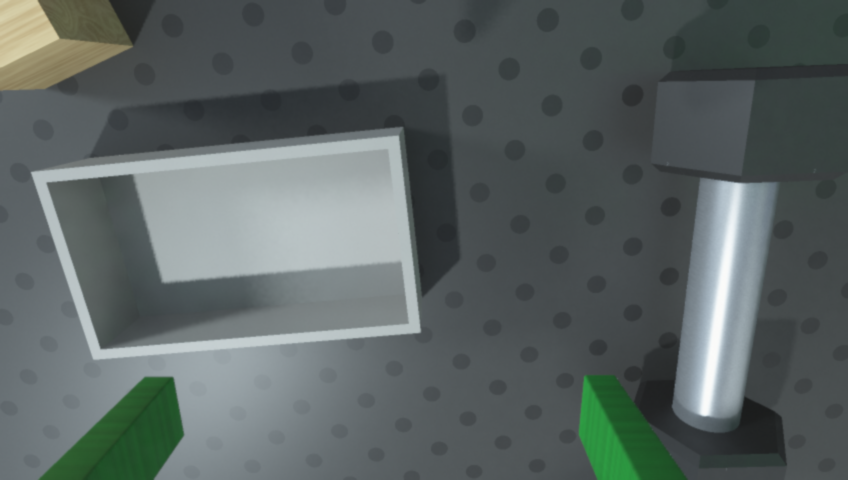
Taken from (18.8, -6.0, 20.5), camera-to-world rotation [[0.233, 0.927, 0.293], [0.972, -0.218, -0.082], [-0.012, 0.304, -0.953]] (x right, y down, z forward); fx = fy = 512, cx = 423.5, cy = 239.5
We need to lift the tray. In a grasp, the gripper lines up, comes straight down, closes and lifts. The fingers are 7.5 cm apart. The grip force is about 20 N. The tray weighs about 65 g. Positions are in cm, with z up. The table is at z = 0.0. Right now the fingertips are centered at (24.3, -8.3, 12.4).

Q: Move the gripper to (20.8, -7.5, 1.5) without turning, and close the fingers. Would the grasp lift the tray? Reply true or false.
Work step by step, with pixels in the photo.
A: Open fingertips: (303, 144) and (507, 141)
Their height above the table: 1.5 cm
Way in: a finger hits the tray at (293, 157).
Answer: false

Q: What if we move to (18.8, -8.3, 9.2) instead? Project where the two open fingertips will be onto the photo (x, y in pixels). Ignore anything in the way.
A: (152, 104) and (502, 100)

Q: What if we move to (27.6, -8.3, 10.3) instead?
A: (271, 470) and (578, 469)

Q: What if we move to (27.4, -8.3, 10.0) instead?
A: (271, 451) and (572, 451)
